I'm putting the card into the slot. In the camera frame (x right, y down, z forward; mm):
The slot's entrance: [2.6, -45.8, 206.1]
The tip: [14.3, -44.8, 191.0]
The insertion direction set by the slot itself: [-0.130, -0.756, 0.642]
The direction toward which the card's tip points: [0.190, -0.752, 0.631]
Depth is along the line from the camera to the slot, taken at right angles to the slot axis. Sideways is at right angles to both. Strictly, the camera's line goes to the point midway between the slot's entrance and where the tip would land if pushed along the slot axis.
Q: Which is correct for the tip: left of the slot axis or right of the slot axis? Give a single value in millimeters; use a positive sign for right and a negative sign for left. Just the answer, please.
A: 12.4
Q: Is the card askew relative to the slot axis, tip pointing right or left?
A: right
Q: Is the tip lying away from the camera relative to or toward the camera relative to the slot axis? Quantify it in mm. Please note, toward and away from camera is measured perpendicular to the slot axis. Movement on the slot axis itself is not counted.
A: toward, 8.1 mm
